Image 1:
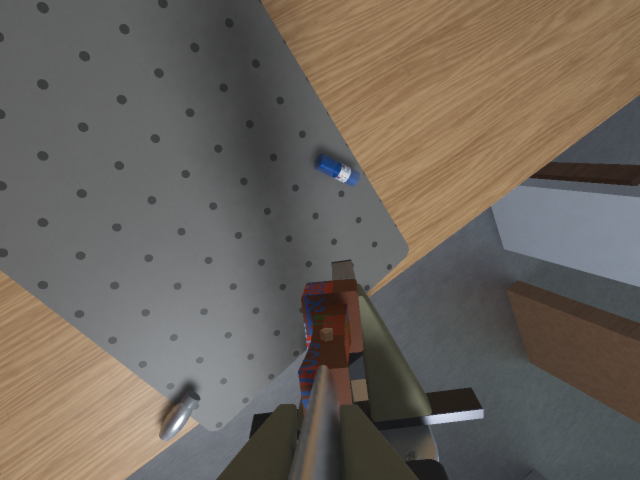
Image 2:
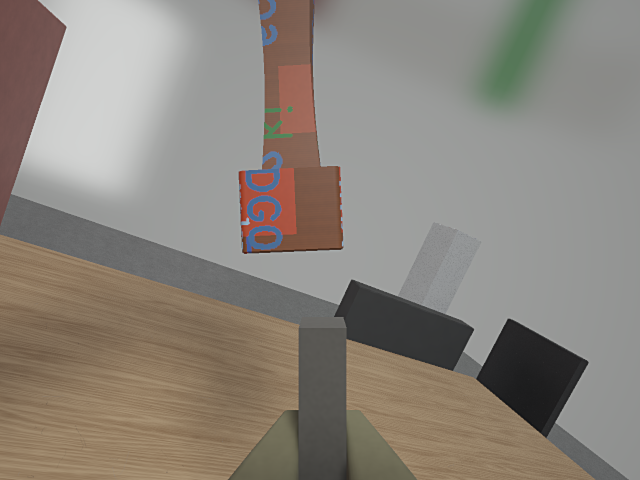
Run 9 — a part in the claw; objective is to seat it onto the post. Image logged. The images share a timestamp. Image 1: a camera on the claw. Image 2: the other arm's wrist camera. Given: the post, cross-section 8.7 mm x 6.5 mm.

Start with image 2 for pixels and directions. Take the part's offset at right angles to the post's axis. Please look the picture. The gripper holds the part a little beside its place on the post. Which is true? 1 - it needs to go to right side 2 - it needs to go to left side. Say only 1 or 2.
1

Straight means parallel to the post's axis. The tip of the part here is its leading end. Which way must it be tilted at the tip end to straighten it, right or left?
left

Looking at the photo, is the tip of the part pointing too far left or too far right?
It's pointing too far right.

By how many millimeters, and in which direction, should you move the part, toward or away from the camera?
10.5 mm toward the camera
